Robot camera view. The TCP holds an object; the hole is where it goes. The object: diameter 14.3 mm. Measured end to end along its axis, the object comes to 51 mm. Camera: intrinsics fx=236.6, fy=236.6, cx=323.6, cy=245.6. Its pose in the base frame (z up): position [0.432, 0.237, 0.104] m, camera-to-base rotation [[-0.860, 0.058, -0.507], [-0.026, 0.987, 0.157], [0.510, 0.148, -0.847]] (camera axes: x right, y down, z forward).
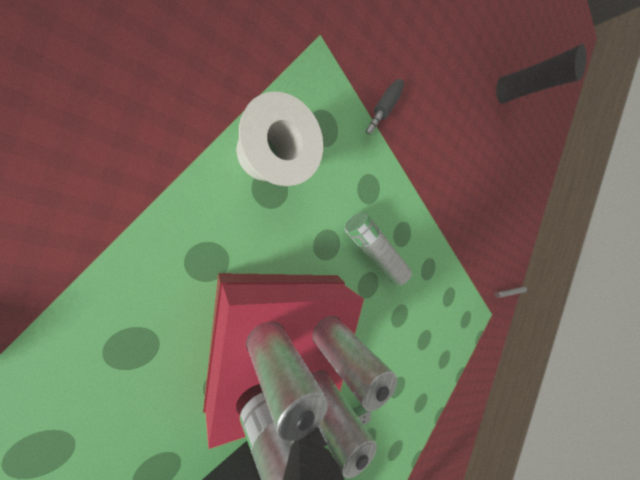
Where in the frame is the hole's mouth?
(255, 400)

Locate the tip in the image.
(259, 407)

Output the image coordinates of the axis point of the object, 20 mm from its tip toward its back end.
(283, 461)

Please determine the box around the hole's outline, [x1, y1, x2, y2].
[235, 383, 273, 416]

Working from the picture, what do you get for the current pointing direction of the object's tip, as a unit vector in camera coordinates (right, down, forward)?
[-0.58, -0.30, 0.76]

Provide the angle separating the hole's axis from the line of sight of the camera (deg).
49°

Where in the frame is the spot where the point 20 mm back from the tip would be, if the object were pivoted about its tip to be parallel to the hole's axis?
(277, 463)

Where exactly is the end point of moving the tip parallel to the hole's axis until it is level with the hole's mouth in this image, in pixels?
(254, 392)

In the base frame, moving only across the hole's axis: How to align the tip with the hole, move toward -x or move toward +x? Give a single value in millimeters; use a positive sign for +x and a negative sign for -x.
-0.3

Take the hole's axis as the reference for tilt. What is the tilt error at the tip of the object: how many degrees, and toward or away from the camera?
4° toward the camera

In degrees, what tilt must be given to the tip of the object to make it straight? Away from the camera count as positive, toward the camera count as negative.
+4°

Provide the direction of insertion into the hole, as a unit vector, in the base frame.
[-0.02, -0.12, -0.99]

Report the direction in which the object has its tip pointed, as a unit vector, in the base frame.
[0.09, -0.16, -0.98]

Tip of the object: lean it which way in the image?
Right

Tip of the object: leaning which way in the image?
Left

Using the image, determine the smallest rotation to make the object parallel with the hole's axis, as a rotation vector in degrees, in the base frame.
[3, 6, -1]

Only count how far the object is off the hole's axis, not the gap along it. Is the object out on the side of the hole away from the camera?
No
